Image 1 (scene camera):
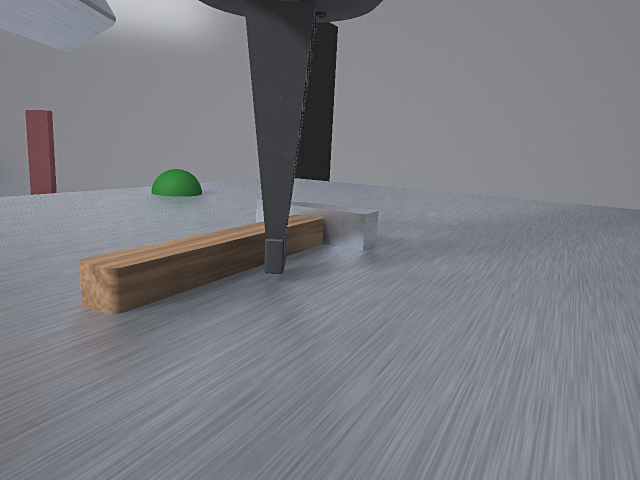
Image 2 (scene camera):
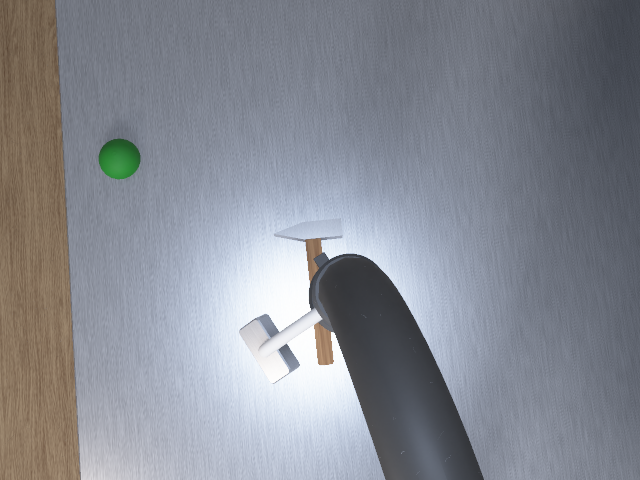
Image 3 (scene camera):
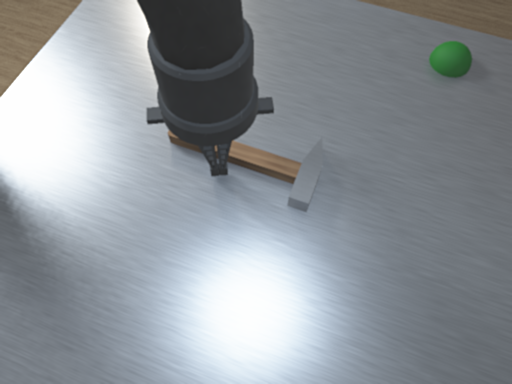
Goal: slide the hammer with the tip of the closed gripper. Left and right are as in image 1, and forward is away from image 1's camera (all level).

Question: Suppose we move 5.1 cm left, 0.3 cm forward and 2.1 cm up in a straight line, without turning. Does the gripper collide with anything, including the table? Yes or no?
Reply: Yes
